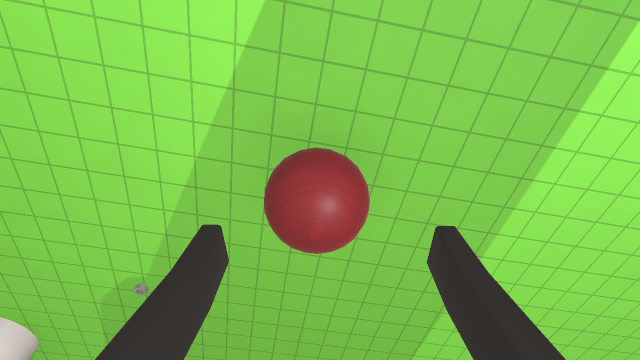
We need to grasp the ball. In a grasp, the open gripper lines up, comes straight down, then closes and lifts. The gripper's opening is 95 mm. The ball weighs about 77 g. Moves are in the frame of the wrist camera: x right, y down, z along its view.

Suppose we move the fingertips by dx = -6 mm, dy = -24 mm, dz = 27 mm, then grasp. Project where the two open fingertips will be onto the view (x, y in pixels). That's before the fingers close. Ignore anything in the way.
(229, 190) and (400, 191)

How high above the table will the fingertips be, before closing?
39 mm

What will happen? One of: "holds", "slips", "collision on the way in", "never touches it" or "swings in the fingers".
holds
